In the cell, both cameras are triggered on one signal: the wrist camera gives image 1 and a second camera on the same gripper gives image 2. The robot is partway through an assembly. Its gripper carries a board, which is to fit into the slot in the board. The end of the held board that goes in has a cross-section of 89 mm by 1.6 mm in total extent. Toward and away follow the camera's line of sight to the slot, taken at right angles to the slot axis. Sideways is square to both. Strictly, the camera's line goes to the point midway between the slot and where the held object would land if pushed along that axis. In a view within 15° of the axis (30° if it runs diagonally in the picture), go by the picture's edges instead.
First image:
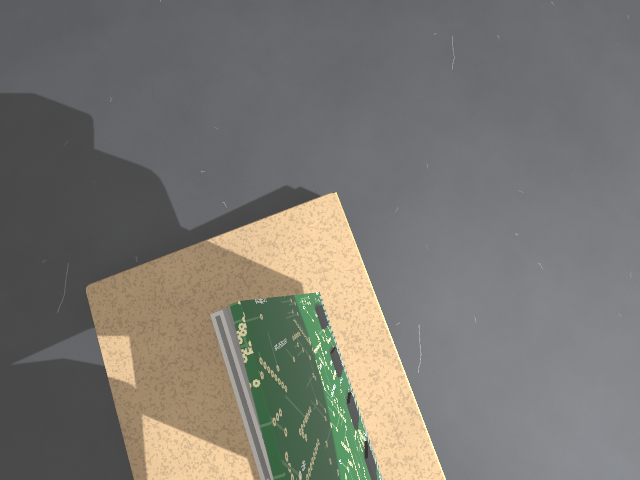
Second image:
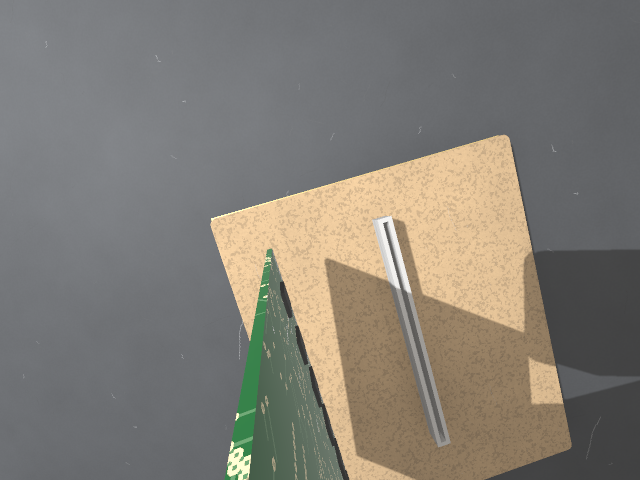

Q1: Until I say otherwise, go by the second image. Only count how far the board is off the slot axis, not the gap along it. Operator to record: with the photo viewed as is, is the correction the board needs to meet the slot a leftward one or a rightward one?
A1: Rightward
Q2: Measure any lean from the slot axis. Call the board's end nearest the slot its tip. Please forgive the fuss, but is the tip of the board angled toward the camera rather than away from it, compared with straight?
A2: Yes
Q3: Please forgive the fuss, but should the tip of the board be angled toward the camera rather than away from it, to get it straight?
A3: No
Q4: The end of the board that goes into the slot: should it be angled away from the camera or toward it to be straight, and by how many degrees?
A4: Away from the camera, 7°
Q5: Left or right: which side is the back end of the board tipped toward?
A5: Right
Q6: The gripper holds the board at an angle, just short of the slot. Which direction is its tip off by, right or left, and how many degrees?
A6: Left, 2 degrees
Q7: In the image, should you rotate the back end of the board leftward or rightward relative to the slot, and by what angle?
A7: Leftward, 2°
